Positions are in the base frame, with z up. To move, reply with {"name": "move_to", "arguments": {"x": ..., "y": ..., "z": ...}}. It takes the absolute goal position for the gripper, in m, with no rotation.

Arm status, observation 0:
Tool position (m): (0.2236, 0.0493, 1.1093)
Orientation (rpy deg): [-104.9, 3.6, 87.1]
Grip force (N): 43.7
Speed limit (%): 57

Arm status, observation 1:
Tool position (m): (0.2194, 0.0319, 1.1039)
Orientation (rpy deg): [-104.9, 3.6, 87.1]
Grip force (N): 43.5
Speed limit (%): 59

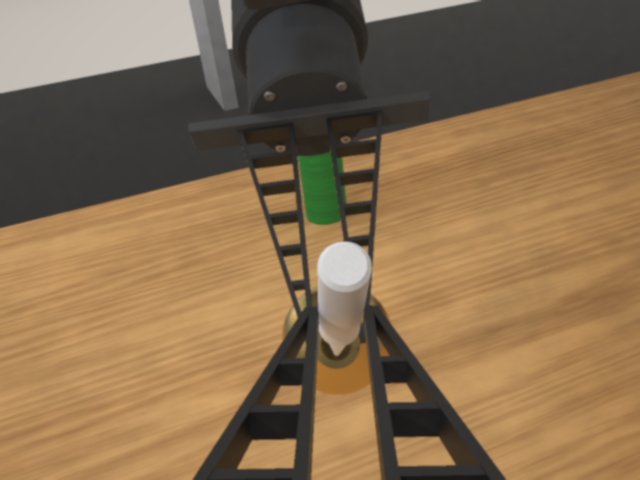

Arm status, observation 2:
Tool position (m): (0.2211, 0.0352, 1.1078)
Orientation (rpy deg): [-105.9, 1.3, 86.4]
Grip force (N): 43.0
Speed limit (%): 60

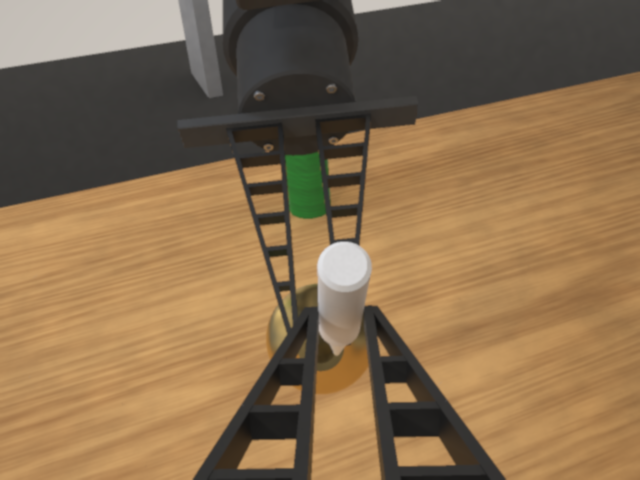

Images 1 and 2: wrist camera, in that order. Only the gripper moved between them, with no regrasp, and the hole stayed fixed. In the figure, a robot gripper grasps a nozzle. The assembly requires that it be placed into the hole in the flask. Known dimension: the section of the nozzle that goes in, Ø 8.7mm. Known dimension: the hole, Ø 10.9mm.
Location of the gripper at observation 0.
(0.2236, 0.0493, 1.1093)
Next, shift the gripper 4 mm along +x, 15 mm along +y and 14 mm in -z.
{"name": "move_to", "arguments": {"x": 0.2251, "y": 0.0502, "z": 1.0938}}
